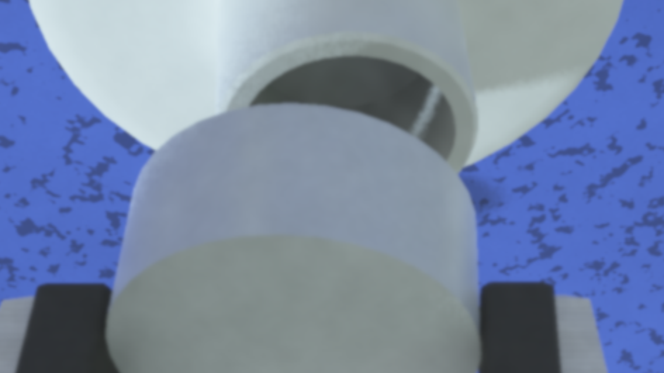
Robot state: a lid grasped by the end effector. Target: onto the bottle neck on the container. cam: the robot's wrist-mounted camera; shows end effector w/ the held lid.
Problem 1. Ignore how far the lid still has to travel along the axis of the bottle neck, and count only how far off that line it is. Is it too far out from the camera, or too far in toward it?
Too far out from the camera, 1.5 mm.
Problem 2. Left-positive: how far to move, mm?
-4.0 mm
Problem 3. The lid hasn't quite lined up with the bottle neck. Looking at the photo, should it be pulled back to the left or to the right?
It should be pulled back to the right.
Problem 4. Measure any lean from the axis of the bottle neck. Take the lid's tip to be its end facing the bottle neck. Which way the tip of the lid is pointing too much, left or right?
It points too much to the right.
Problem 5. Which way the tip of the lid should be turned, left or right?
It should be turned to the left.
